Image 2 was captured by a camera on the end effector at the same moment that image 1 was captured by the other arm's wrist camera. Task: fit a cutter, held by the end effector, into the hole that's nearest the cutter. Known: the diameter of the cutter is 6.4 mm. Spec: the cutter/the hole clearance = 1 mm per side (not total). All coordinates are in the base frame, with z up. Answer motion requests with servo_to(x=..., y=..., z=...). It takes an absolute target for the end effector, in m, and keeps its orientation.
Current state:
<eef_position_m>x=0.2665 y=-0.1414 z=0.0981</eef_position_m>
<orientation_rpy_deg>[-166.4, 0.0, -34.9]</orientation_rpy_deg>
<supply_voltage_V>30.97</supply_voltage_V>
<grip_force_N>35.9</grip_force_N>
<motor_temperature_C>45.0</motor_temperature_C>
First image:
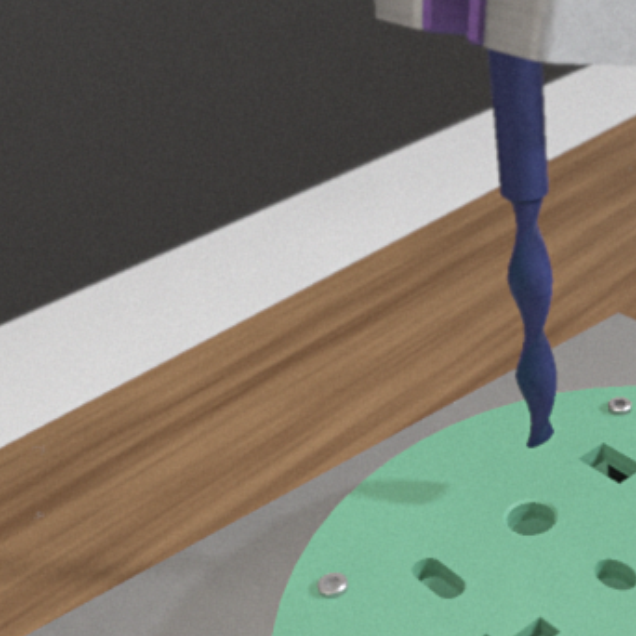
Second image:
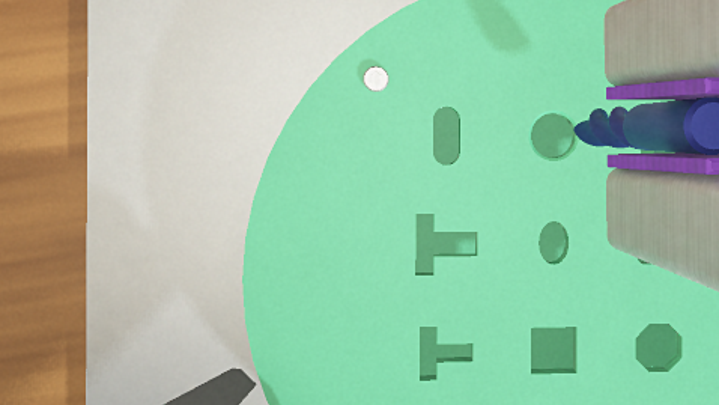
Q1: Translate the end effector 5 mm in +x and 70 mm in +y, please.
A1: servo_to(x=0.2715, y=-0.0714, z=0.0981)
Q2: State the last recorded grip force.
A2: 35.9 N
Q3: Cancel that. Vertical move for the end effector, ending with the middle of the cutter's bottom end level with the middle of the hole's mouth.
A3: servo_to(x=0.2665, y=-0.1414, z=0.0848)
